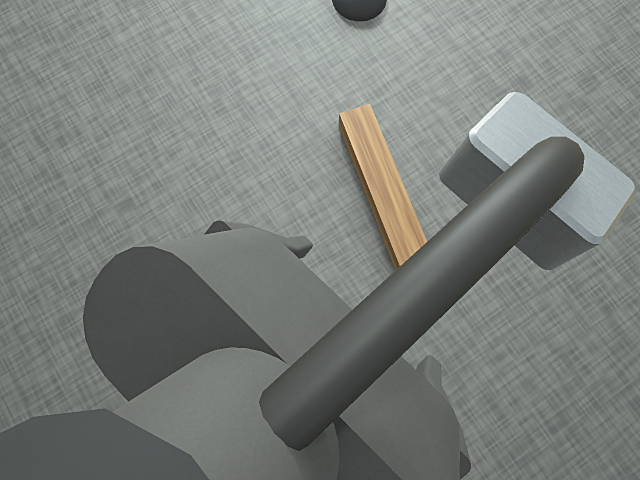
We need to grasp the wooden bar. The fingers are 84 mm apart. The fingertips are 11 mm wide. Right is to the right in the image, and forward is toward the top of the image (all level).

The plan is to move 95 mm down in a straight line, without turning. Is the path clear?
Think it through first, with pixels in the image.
Path of the gripper's tip: (363, 304) to (352, 315)
Height above the table: 127 mm to 32 mm
Nothing is in the way.
Answer: Yes
